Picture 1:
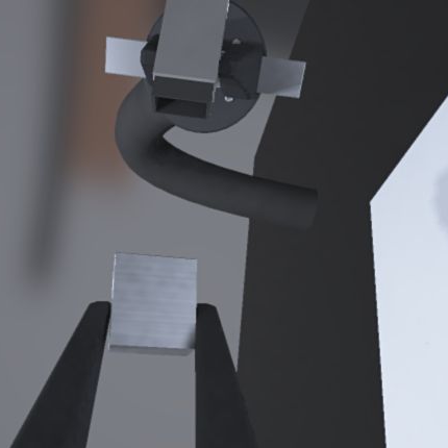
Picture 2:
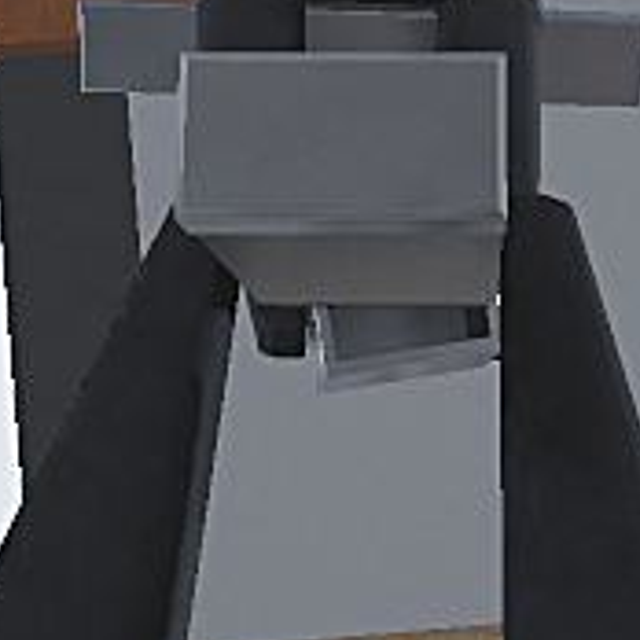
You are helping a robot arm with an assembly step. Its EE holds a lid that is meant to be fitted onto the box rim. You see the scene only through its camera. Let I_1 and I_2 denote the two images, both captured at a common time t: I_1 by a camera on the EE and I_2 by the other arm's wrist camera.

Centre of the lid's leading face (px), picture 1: [154, 262]
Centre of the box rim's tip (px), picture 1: [180, 107]
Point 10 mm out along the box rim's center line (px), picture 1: [176, 131]
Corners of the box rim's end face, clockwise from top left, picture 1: [151, 94], [210, 102], [209, 120], [152, 112]
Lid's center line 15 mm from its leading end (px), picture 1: [152, 308]
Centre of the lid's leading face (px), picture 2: [408, 312]
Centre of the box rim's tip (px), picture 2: [384, 258]
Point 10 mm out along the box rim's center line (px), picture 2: [389, 273]
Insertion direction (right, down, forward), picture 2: [0.00, -0.22, -0.98]
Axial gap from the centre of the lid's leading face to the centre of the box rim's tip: 60.4 mm
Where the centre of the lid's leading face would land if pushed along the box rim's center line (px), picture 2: [384, 237]
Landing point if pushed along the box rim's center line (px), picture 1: [181, 103]
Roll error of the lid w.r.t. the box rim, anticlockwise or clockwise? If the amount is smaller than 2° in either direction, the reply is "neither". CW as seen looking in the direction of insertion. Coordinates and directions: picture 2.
Clockwise
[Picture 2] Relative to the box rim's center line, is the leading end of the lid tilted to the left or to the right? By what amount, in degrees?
Right, 7°
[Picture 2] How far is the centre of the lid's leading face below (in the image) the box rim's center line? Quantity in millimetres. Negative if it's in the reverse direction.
-2.2
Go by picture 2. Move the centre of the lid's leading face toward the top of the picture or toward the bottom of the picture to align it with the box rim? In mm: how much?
Down, 2.2 mm
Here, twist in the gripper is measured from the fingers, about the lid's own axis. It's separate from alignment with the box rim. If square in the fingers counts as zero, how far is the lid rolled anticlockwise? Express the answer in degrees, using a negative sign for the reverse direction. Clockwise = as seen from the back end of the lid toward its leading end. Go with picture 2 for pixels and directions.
-10
